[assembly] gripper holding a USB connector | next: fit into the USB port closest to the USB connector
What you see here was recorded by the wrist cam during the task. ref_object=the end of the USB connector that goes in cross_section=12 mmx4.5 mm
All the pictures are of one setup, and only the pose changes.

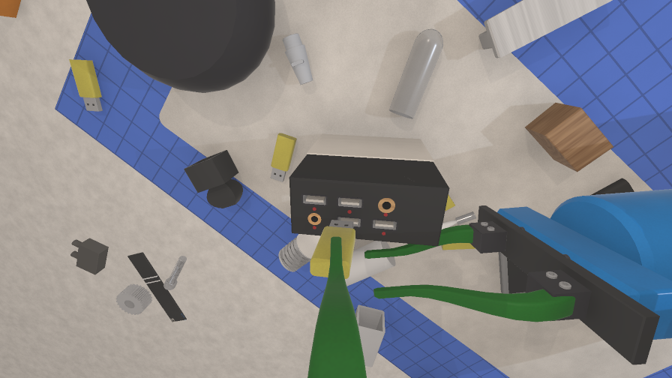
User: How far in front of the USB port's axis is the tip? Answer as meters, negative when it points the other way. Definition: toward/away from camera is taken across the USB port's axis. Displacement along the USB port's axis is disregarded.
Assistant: -0.0007
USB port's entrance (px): [349, 221]

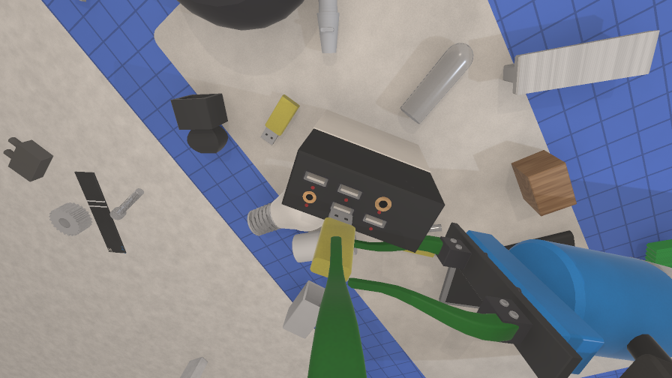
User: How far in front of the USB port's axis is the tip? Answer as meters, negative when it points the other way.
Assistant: -0.0001
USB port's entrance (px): [342, 209]
